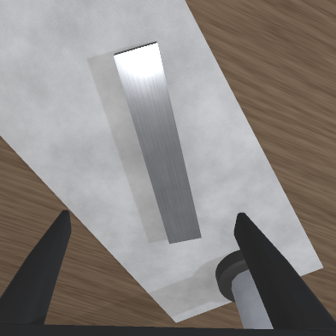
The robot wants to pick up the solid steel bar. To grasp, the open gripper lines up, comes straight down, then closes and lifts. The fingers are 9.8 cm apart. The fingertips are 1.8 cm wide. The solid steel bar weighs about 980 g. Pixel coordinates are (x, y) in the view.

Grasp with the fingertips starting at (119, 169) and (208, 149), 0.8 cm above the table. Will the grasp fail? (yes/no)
no
